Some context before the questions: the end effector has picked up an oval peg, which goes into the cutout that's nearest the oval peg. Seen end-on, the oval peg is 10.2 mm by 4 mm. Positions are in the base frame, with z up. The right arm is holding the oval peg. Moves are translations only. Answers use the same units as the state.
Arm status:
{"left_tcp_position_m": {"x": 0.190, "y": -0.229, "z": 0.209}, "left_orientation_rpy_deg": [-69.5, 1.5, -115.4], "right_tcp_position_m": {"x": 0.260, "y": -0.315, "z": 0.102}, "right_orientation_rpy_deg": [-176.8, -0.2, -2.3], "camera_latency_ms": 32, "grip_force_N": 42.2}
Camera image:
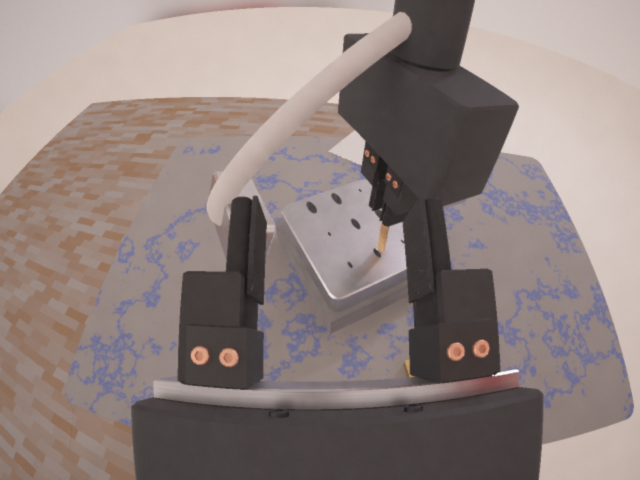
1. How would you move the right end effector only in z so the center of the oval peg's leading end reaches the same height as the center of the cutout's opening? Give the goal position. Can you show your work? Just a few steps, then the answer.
Now at {"x": 0.260, "y": -0.315, "z": 0.102}
Move by {"x": 0.000, "y": 0.000, "z": -0.003}
x: 0.260 + 0.000 = 0.260
y: -0.315 + 0.000 = -0.315
z: 0.102 - 0.003 = 0.099
So: {"x": 0.260, "y": -0.315, "z": 0.099}
